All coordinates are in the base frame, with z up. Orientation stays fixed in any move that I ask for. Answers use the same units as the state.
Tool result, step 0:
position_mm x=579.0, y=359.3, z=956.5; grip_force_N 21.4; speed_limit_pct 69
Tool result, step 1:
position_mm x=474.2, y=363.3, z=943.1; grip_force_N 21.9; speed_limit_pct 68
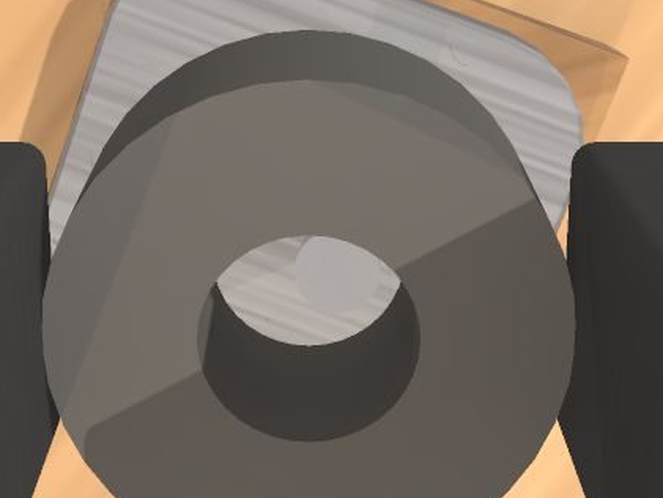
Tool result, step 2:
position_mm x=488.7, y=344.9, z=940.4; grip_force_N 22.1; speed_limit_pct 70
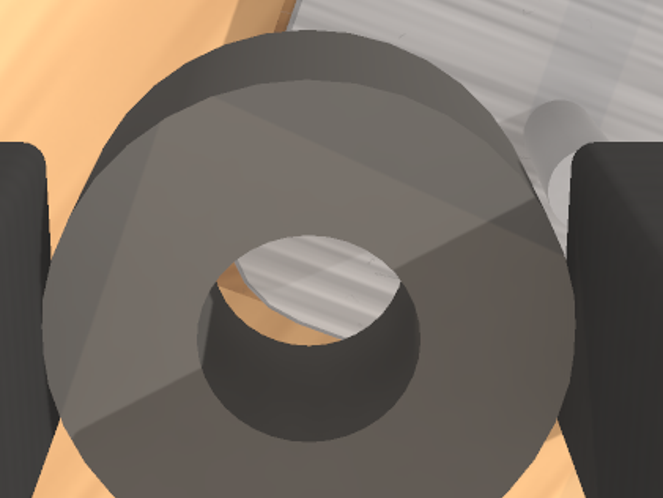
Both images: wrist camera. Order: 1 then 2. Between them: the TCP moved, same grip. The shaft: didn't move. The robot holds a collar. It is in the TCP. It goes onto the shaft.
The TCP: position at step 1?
x=474.2, y=363.3, z=943.1
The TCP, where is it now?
x=488.7, y=344.9, z=940.4
